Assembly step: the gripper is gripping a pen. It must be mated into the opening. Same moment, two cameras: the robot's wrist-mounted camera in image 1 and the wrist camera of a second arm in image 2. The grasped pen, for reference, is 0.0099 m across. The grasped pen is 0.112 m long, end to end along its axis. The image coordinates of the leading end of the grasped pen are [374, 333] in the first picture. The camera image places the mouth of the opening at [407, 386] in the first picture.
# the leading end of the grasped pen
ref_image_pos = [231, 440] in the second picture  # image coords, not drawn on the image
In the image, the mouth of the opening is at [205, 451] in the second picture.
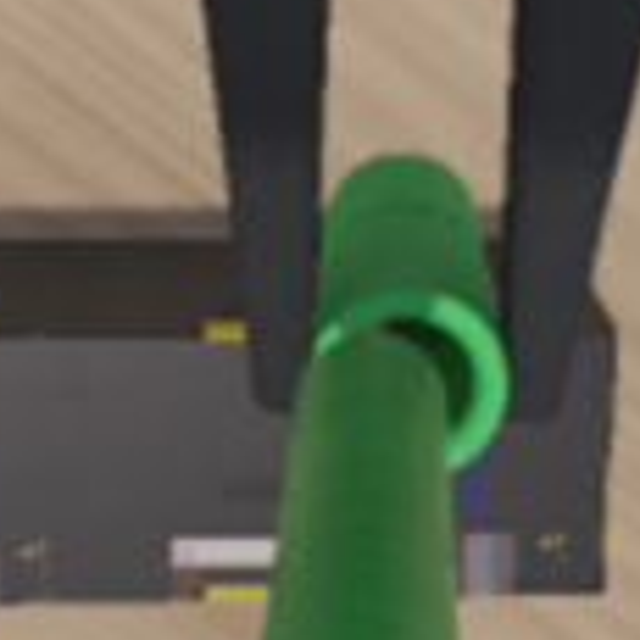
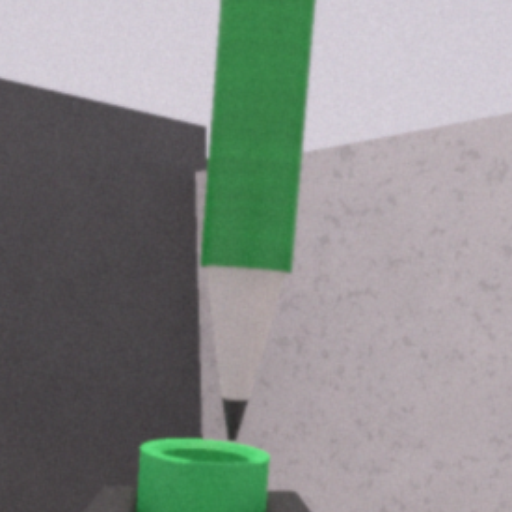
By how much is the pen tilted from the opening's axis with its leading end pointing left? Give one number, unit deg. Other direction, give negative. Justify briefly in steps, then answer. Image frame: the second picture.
Leading end at [231, 440]
30 mm back along its center line: [255, 157]
If it were straight, that would be at [253, 157]
The difference has a component of 2.0 px right
At about 9.56 px/mm, that's 2.0 / 9.56 = 0.2 mm
Its tail end leans asin(0.2 / 30) = 0° that way
Answer: 0

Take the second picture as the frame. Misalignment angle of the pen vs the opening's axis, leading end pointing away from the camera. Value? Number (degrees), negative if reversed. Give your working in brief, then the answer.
If it were straight, the pen would be seen about 80° from end-on
It's seen about 80° from end-on
Its tail end leans 80 - 80 = 0°
Answer: 0

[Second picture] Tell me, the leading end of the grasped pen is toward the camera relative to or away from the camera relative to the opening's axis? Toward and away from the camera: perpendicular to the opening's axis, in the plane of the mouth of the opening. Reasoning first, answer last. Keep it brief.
The second picture: leading end at [231, 440], opening at [205, 451]
The first picture: leading end at [374, 333], opening at [407, 386]
Let g be the gap along the axis, d the offset away from the second picture's camera, and s the offset to the right in the second picture
s ≈ 2.9 mm
In the second picture it looks 1.4 mm out along the axis: 0.98 g + 0.19 d = 1.4
In the first picture it looks -4.0 mm out along the axis: 0.27 g + 0.95 d - 0.12 s = -4.0
Solving: g = 2.3 mm, d = -4.5 mm
Answer: Toward

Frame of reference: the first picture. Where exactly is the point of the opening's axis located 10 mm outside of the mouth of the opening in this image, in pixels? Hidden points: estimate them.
[408, 425]

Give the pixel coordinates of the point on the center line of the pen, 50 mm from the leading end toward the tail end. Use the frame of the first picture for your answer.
[363, 569]

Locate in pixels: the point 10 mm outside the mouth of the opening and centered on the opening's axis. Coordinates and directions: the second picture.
[211, 363]

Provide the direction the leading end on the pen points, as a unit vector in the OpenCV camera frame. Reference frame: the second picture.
[-0.08, 0.99, 0.10]

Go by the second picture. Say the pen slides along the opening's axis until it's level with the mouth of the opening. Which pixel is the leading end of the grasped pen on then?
[230, 461]

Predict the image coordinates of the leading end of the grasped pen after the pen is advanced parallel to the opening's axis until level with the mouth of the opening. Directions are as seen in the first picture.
[374, 325]
